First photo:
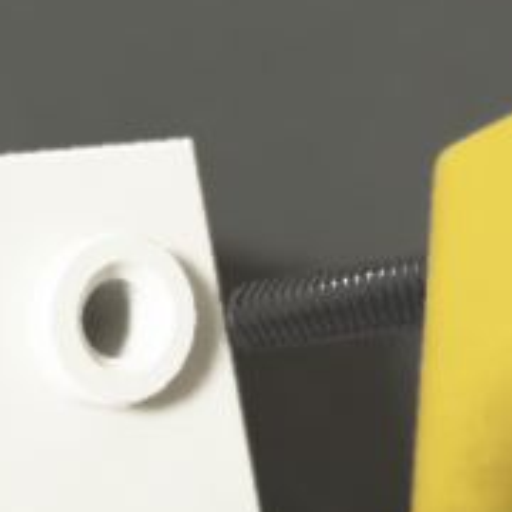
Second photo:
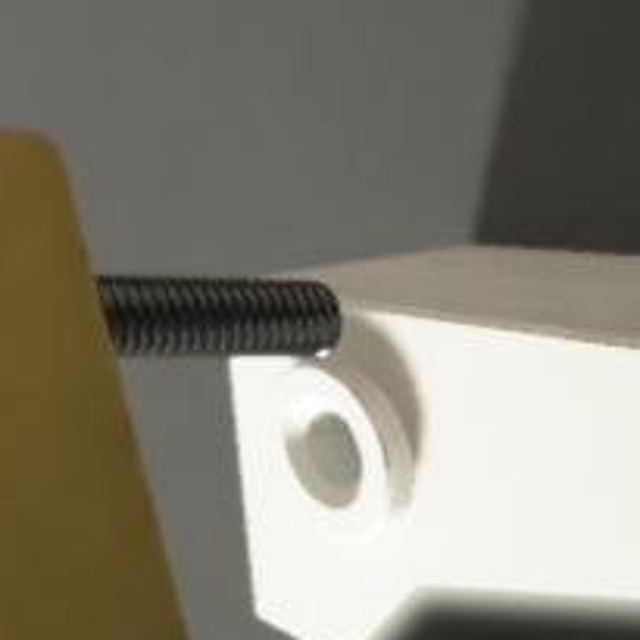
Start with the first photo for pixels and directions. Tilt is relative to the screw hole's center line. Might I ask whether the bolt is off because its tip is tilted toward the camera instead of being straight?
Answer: Yes
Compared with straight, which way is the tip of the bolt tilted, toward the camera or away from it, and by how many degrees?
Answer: Toward the camera, 8°
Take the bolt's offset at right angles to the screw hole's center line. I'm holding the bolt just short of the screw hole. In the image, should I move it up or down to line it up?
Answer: up
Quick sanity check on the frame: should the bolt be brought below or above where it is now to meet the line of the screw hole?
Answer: Above
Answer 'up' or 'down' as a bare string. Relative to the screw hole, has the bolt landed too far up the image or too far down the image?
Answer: down
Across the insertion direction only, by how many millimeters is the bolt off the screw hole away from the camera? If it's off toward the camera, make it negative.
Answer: +14.8 mm
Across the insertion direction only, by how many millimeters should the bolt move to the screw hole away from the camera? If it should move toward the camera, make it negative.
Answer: -14.8 mm
